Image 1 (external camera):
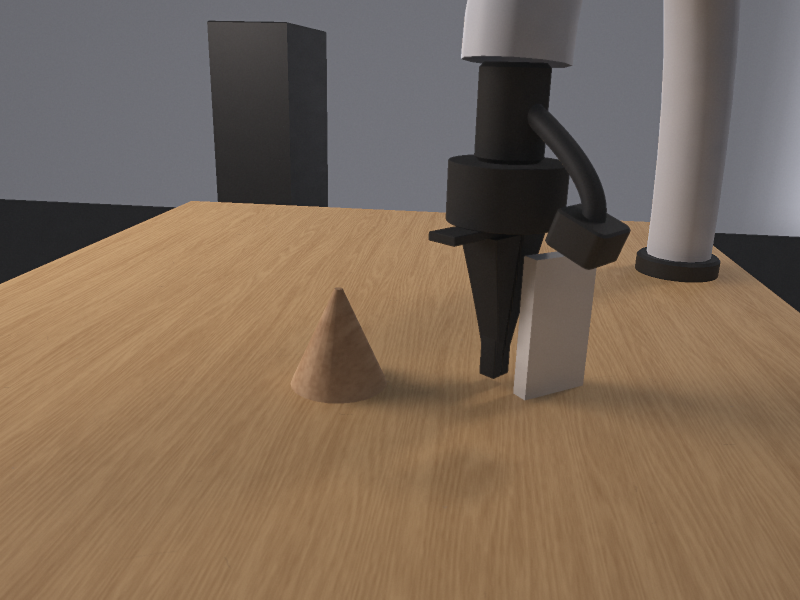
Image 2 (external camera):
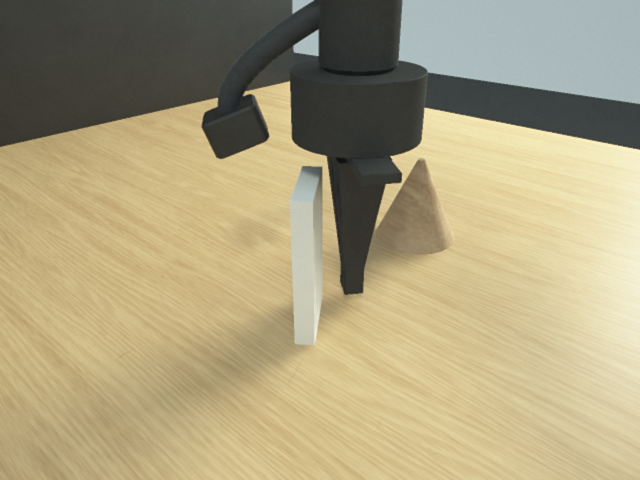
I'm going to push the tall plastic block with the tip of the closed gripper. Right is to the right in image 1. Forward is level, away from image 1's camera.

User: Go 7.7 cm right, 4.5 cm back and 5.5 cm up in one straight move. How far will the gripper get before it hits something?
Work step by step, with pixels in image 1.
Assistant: Path of the gripper's tip: (493, 373) to (630, 326)
Height above the table: 0.7 cm to 6.2 cm
After 0.9 cm, a finger hits the tall plastic block at (525, 256).
Answer: About 0.9 cm
